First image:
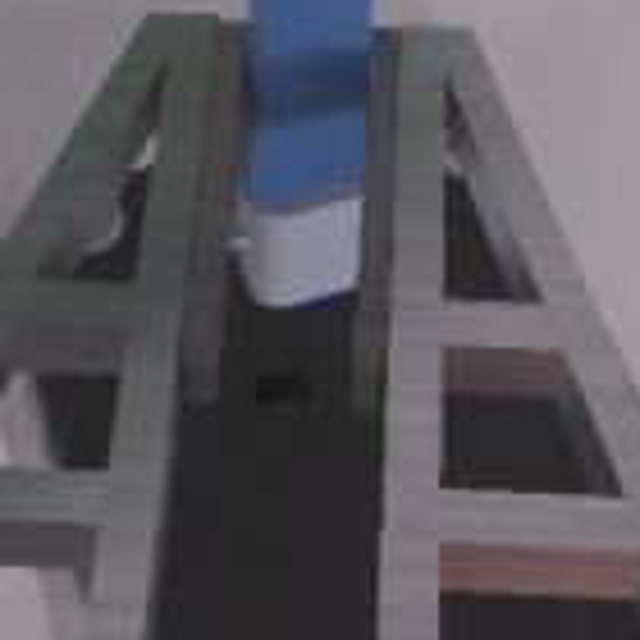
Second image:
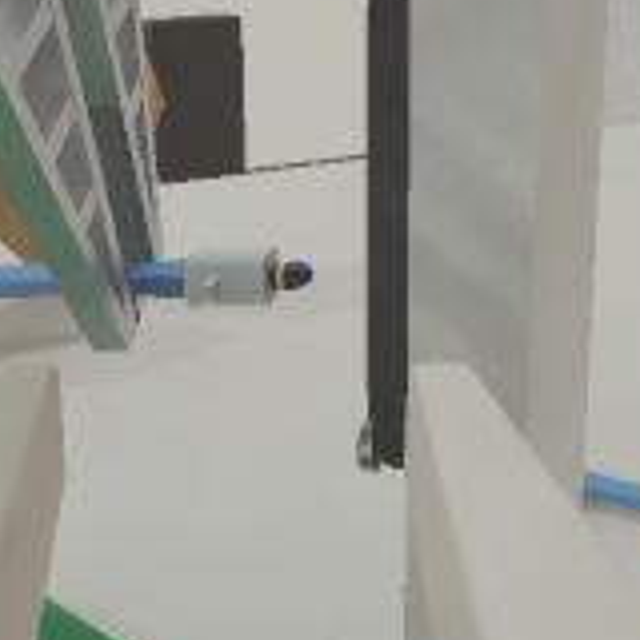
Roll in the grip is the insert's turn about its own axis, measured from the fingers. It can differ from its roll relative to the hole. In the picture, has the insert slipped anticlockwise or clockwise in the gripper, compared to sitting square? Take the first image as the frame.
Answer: anticlockwise
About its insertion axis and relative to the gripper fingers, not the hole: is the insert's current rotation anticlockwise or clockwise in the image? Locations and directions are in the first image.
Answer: anticlockwise
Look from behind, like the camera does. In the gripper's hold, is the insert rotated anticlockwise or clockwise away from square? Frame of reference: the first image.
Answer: It's rotated anticlockwise by 22 degrees.
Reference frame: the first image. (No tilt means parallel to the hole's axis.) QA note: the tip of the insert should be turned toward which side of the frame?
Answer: Left
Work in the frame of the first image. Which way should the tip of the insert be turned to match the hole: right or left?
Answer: Left
